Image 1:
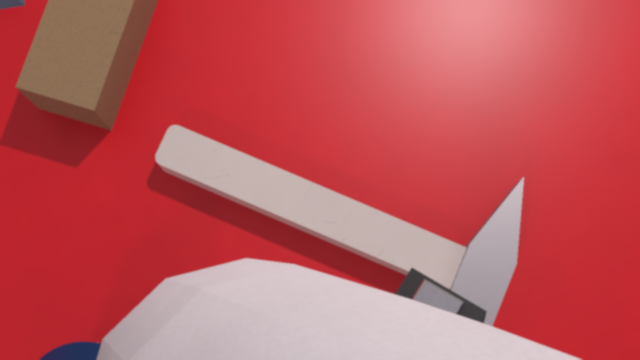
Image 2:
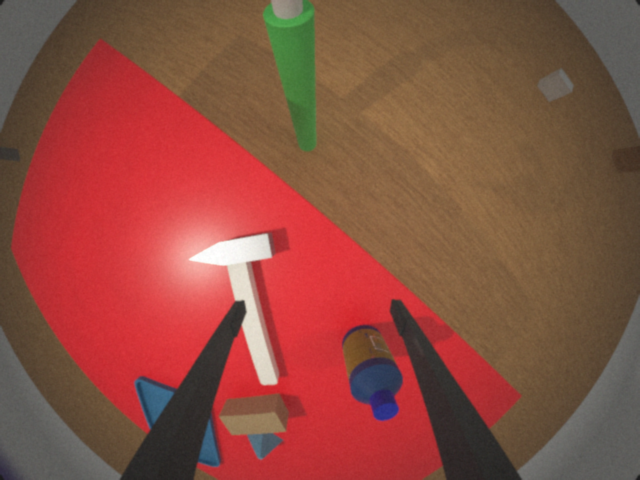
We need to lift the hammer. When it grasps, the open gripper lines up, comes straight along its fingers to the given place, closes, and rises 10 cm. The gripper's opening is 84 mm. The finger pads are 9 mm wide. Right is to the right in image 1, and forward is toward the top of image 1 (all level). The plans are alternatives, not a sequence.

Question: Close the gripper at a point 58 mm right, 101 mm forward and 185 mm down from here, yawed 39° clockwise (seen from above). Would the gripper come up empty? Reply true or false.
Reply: true

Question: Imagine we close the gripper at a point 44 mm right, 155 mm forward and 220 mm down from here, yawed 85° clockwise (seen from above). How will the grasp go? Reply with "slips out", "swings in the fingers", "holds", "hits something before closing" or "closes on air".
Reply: hits something before closing

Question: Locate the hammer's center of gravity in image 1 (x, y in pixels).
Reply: [460, 277]
